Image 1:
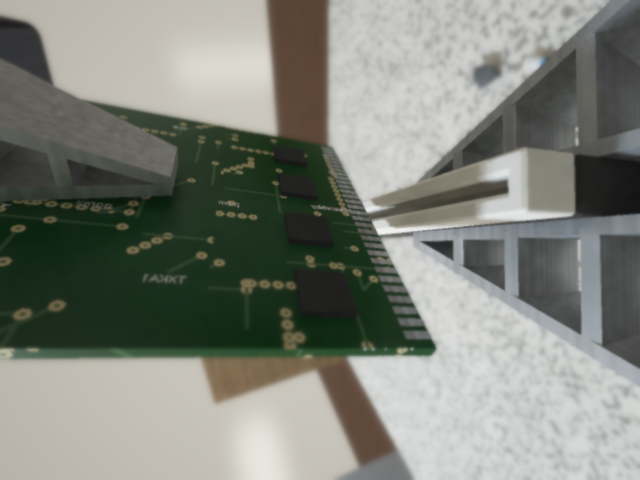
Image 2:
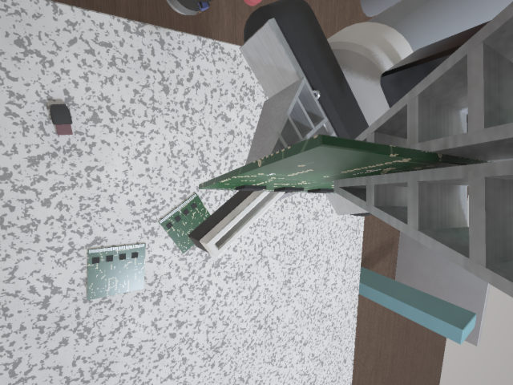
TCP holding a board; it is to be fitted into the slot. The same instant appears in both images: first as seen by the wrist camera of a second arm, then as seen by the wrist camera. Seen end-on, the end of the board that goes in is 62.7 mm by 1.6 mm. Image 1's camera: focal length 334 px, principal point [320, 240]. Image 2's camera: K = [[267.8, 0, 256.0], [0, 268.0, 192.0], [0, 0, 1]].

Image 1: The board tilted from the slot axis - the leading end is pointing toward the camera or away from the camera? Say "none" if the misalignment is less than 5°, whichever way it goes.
none

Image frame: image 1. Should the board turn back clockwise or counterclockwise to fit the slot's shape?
counterclockwise

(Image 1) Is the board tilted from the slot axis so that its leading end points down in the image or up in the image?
Down

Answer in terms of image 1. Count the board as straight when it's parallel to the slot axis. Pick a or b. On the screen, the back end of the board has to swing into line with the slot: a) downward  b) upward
a
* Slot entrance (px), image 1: [373, 213]
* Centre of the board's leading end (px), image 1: [365, 213]
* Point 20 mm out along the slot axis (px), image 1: [273, 209]
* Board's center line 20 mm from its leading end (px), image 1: [264, 200]
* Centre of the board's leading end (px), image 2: [279, 189]
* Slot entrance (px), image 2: [276, 189]
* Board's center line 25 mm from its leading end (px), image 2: [322, 182]
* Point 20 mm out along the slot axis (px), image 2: [310, 188]
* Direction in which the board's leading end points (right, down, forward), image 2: [-0.45, 0.08, 0.89]
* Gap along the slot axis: 1.8 mm
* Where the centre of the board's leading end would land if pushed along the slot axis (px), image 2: [276, 190]
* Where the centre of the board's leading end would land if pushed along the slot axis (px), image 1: [374, 214]
